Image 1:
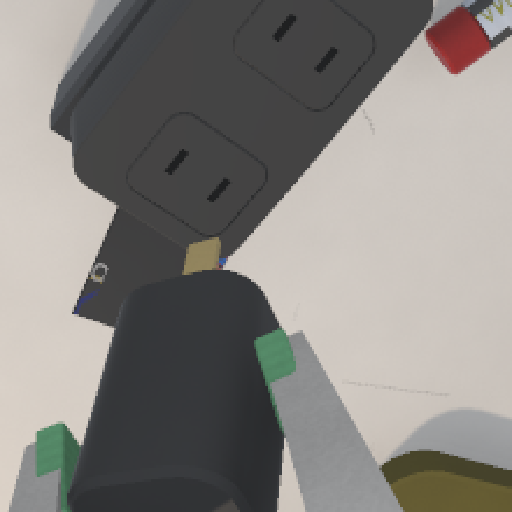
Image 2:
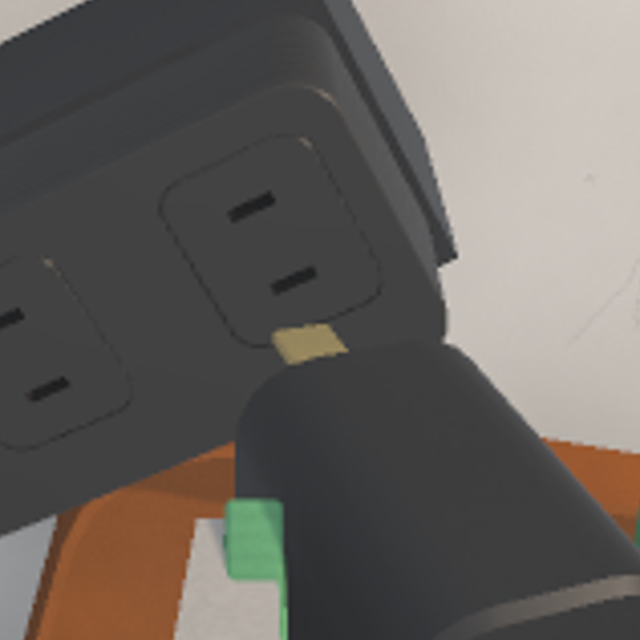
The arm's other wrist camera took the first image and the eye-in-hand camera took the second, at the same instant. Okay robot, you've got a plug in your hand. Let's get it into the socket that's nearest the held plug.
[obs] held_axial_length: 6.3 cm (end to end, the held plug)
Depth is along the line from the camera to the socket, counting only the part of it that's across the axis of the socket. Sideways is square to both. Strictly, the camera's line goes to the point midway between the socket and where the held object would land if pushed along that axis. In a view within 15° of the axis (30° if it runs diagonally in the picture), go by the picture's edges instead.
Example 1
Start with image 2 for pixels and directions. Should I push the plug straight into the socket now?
Not yet. Tilt the plug's back end 17.5° left, pivoting on its tip. Twist it 27.5° counterclockwise, as seen from its back end. Move the plug 2.3 mm left and 1.7 mm to the far side. Then guide it straight in.
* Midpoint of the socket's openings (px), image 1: [198, 176]
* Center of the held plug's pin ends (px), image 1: [217, 266]
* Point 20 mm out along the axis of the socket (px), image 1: [211, 216]
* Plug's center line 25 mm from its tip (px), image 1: [202, 357]
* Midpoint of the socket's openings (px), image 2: [272, 244]
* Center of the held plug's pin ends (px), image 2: [298, 380]
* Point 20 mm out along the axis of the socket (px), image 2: [275, 321]
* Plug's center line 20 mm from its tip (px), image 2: [361, 471]
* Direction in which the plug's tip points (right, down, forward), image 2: [-0.30, -0.38, 0.88]
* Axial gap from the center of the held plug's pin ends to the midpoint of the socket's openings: 36.2 mm
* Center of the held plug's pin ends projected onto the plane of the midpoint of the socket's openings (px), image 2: [289, 232]
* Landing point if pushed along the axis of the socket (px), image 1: [192, 186]
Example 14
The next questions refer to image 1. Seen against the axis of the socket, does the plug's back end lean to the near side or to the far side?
Far side
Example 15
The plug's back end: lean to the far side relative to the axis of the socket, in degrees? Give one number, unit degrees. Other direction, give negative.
5.1
